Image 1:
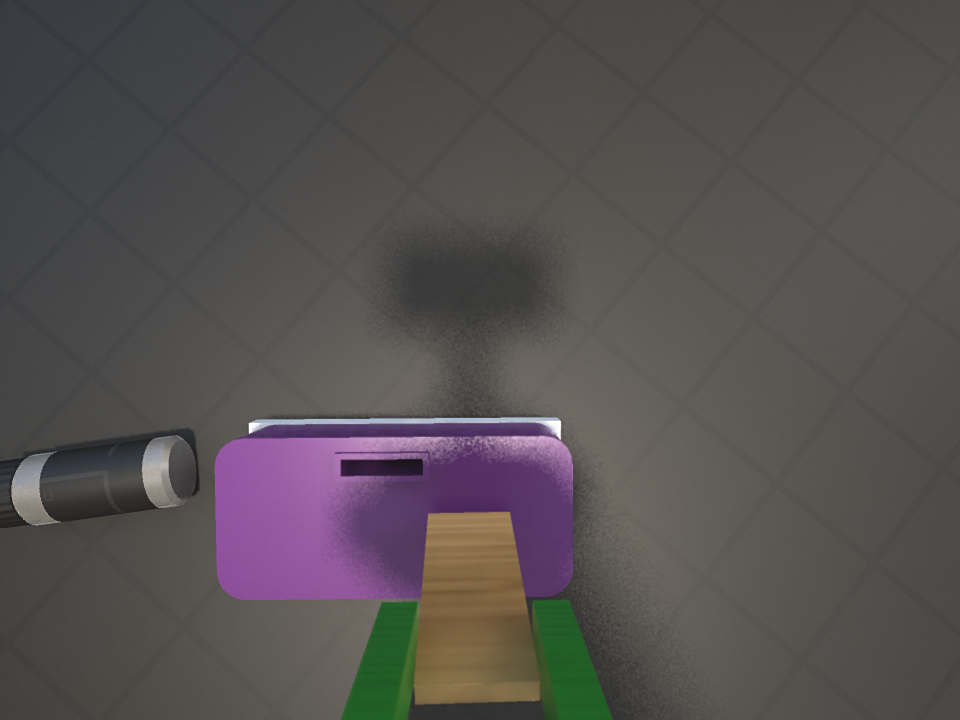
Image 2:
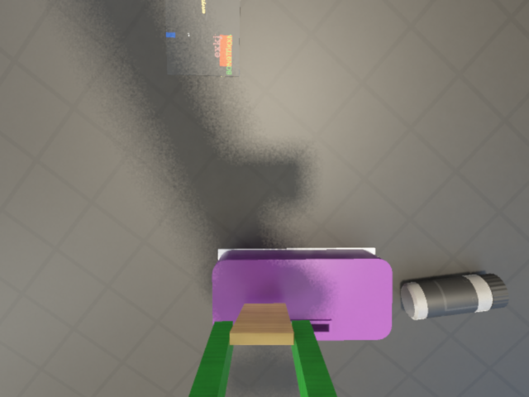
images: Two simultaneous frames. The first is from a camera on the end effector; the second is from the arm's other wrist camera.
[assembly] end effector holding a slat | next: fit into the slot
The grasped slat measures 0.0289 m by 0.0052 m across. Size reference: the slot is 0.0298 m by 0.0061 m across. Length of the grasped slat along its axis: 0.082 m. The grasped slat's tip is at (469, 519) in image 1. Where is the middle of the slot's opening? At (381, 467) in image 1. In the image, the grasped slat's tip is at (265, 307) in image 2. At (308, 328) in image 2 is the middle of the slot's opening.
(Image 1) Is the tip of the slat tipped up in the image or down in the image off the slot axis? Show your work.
Tip at (469, 519)
50 mm back along its center line: (473, 606)
If it were straight, that would be at (467, 571)
The difference has a component of 36.0 px down in the image
At about 3.57 px/mm, that's 36.0 / 3.57 = 10.1 mm
Its tail end leans asin(10.1 / 50) = 12° that way, so its tip points up in the image
=> Up
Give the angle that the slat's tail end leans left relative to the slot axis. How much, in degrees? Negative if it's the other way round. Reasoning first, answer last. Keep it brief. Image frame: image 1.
Tip at (469, 519)
50 mm back along its center line: (473, 606)
If it were straight, that would be at (467, 571)
The difference has a component of 5.5 px right
At about 3.62 px/mm, that's 5.5 / 3.62 = 1.5 mm
Its tail end leans asin(1.5 / 50) = 2° that way, so its tip points left
=> -2
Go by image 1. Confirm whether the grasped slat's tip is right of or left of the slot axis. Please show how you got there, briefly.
Tip at (469, 519), slot at (381, 467)
Gap along the axis ≈ 5.0 mm
Pushed straight in, it lands at (469, 514)
Its miss has a component of 87.4 px right
Scale that way ≈ 2.76 px/mm
Offset = 87.4 / 2.76 = 31.7 mm
=> Right
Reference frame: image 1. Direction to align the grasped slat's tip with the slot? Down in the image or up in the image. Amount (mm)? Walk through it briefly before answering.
Tip at (469, 519), slot at (381, 467)
Gap along the axis ≈ 5.0 mm
Pushed straight in, it lands at (469, 514)
Its miss has a component of 47.5 px down in the image
Scale that way ≈ 2.73 px/mm
Offset = 47.5 / 2.73 = 17.4 mm
=> Up, 17.4 mm
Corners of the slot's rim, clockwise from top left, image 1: (340, 459), (422, 459), (422, 475), (340, 476)
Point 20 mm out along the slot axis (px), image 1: (372, 480)
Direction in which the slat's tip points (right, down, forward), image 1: [-0.04, -0.24, 0.97]
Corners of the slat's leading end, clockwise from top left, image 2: (244, 303), (285, 303), (285, 310), (244, 310)
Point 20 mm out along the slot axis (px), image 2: (313, 341)
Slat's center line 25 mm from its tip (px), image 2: (264, 314)
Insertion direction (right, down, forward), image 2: [-0.01, -0.04, 1.00]
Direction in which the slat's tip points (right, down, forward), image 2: [0.02, 0.17, 0.99]
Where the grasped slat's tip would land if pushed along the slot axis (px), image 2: (264, 304)
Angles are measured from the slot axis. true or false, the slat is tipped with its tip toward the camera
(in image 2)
false
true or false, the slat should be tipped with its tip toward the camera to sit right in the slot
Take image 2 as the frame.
true
